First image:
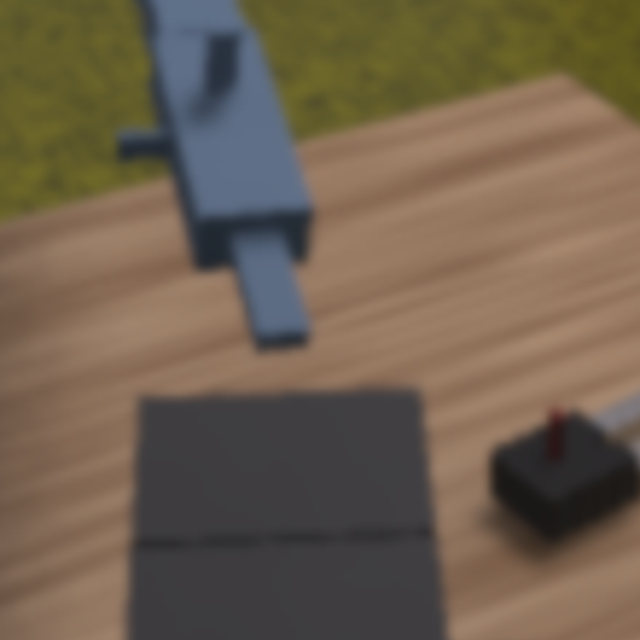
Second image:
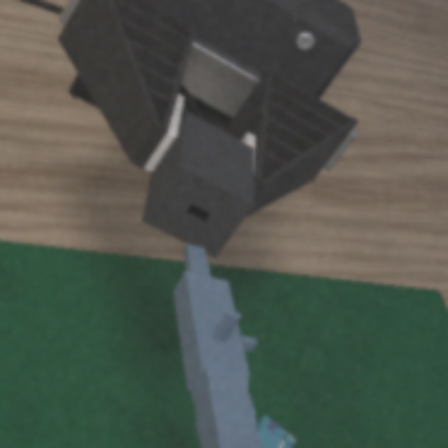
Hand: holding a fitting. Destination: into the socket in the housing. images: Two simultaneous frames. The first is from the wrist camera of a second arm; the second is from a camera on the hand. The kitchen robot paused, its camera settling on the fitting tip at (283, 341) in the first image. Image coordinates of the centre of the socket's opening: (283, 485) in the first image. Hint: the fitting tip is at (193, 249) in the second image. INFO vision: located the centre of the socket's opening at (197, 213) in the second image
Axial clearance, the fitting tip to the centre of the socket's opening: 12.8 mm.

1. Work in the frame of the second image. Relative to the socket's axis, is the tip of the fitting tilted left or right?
left

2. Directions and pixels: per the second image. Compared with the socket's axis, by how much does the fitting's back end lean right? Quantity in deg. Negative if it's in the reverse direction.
10

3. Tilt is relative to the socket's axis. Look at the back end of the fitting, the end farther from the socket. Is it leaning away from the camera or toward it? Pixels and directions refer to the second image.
Away

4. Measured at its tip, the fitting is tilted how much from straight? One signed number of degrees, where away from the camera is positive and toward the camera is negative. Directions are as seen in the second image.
-3°

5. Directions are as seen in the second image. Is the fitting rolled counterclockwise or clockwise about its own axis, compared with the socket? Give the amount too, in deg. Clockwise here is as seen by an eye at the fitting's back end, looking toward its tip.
Hard to tell from this view: probably between 13° clockwise and 16° counterclockwise. I'd look again from closer, or from another side.

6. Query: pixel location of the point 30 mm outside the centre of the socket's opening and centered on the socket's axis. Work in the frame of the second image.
(189, 310)

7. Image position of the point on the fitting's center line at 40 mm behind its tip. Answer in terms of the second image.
(225, 419)

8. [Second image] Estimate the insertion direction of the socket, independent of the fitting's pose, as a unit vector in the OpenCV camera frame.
[0.00, -0.41, 0.91]

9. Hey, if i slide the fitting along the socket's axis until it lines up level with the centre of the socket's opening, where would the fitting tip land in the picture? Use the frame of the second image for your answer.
(197, 211)

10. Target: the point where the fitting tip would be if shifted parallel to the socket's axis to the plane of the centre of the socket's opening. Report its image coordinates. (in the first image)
(288, 482)

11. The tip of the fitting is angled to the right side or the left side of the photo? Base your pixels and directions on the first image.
It is angled to the right side.

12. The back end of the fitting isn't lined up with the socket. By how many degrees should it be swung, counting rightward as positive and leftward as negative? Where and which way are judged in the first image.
+11°

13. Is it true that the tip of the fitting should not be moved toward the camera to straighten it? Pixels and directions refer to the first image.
No

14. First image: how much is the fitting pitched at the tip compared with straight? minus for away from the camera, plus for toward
-2°
